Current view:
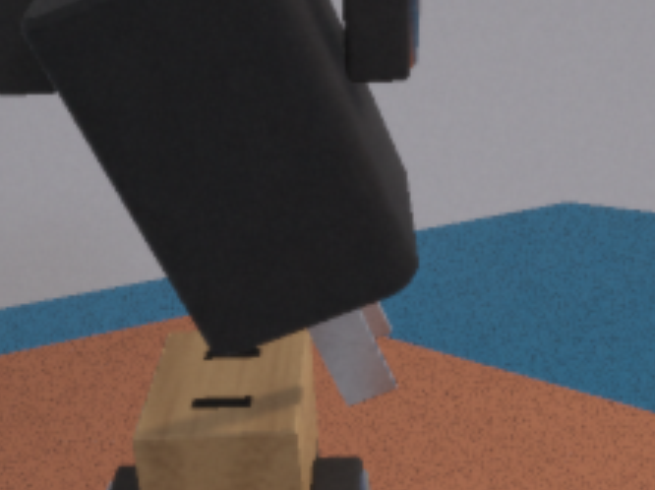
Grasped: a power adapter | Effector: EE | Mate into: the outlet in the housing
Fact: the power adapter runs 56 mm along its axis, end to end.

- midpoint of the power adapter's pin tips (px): (371, 367)
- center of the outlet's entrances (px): (227, 377)
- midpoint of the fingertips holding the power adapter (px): (207, 79)
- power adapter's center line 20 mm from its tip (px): (304, 234)
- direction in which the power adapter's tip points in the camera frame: [0.35, 0.77, 0.53]
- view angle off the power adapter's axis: 59 degrees
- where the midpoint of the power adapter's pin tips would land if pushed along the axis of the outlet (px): (372, 394)
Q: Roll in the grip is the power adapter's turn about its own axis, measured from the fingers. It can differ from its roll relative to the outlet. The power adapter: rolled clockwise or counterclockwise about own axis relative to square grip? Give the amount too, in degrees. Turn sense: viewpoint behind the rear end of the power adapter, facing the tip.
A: counterclockwise, 1 degree
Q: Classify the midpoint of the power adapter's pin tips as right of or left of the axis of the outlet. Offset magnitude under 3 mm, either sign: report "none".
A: right
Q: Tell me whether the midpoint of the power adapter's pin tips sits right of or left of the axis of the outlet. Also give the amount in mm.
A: right, 18.1 mm
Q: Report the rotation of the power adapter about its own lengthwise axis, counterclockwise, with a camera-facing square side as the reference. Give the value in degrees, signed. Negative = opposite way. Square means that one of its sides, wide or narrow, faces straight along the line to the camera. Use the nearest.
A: -13
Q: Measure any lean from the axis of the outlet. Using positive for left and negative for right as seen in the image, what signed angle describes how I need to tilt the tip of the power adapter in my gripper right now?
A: 20°
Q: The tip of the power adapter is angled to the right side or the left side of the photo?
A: It is angled to the right side.
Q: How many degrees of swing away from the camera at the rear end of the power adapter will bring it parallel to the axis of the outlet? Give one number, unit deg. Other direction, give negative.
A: 3
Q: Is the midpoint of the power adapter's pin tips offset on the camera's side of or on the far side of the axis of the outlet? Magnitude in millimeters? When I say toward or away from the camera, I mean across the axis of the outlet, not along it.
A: camera's side, 7.8 mm
